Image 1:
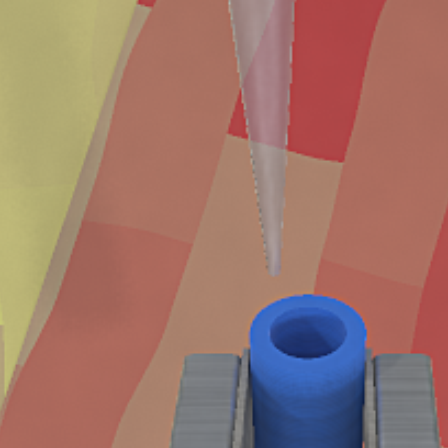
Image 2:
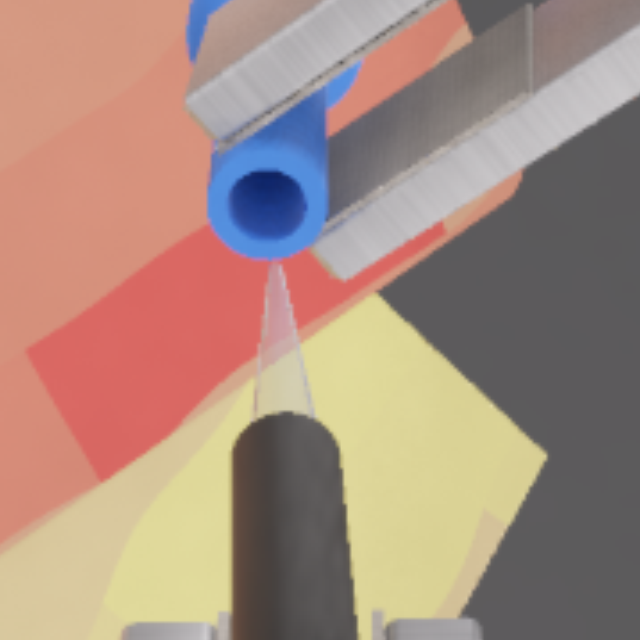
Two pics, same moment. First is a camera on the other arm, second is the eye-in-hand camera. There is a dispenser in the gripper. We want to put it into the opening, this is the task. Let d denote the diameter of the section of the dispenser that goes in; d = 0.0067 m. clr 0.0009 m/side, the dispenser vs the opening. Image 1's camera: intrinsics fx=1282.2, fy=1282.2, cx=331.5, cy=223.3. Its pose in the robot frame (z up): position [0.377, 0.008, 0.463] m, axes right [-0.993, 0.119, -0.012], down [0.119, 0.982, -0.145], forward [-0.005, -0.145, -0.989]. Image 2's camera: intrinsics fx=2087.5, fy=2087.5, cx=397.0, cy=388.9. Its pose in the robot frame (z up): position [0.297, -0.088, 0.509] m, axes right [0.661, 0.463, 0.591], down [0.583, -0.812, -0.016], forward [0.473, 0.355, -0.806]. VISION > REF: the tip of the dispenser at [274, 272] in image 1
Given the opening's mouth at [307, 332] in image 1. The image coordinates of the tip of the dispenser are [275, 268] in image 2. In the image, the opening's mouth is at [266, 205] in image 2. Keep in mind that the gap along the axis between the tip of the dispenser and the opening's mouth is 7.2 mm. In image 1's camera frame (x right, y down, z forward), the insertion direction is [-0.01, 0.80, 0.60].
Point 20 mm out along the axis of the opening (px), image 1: [307, 182]
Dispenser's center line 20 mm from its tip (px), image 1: [267, 117]
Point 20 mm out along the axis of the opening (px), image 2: [262, 292]
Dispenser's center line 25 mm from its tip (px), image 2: [281, 383]
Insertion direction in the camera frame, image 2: [-0.03, -0.50, 0.87]
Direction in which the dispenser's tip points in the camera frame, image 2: [-0.07, -0.48, 0.87]
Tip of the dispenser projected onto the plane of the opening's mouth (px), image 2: [276, 238]
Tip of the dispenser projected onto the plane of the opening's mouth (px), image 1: [275, 322]

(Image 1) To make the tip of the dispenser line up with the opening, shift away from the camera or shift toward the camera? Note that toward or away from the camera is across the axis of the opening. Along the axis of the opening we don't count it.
Toward

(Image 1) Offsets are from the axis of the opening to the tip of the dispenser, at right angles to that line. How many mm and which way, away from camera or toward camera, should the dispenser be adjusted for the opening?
1.7 mm toward the camera.

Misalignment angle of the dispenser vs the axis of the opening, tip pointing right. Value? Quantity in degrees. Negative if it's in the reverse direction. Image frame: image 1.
1

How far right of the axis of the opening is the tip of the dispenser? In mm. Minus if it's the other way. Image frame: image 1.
-3.6

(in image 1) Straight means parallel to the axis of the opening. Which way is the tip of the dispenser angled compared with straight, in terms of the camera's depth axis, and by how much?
Away from the camera, 2°

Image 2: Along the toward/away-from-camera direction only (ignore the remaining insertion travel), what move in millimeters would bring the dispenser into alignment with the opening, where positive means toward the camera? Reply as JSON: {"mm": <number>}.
{"mm": 3.7}

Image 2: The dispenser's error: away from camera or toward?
Away from the camera.
